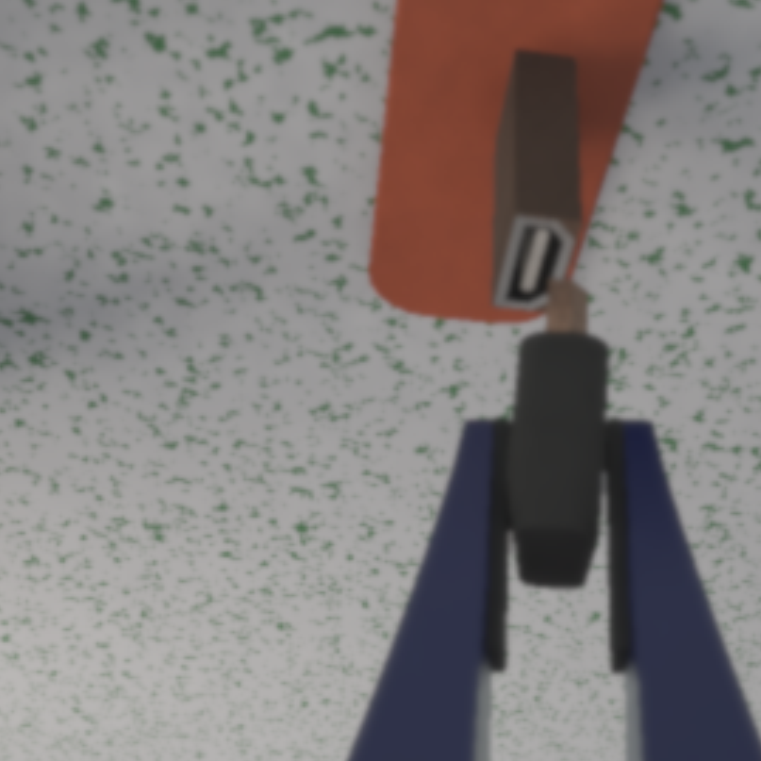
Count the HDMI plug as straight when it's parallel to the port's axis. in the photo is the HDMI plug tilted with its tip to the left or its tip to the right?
right

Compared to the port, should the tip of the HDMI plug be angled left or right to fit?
Left.

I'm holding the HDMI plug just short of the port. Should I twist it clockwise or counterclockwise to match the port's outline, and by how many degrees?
Clockwise, 11 degrees.

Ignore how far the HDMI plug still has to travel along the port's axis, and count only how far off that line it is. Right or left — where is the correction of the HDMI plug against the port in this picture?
Left

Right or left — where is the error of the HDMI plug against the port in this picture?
Right

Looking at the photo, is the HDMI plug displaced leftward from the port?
No

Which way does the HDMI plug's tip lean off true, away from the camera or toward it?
Toward
